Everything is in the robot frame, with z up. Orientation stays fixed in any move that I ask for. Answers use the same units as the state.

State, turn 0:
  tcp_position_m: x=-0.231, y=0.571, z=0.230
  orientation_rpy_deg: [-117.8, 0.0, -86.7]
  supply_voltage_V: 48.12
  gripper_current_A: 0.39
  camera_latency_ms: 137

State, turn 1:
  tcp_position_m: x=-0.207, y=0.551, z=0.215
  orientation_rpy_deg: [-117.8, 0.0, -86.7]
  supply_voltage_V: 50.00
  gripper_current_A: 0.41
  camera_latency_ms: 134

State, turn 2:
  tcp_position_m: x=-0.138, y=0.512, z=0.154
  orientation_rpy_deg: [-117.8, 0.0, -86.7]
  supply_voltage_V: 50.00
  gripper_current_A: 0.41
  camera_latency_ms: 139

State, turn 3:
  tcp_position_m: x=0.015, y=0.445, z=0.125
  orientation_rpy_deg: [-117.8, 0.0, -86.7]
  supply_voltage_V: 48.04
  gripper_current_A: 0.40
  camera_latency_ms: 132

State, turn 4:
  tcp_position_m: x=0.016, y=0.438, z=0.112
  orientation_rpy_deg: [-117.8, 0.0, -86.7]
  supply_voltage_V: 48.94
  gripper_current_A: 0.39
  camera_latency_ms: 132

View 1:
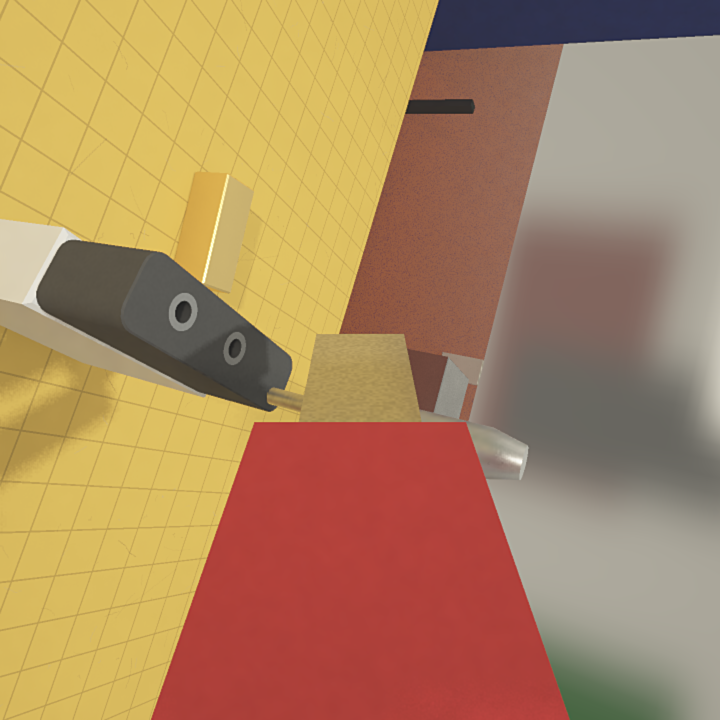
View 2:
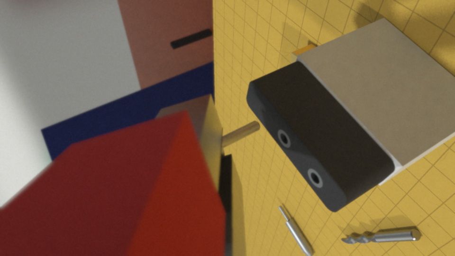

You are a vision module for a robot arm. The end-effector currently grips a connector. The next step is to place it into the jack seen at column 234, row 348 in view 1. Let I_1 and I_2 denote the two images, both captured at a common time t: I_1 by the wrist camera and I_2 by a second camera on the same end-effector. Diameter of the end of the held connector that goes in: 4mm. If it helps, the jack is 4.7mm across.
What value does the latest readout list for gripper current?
0.39 A
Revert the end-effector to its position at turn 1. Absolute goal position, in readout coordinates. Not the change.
x=-0.207, y=0.551, z=0.215
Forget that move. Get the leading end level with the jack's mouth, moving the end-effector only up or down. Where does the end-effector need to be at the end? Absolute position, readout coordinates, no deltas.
x=0.016, y=0.438, z=0.103
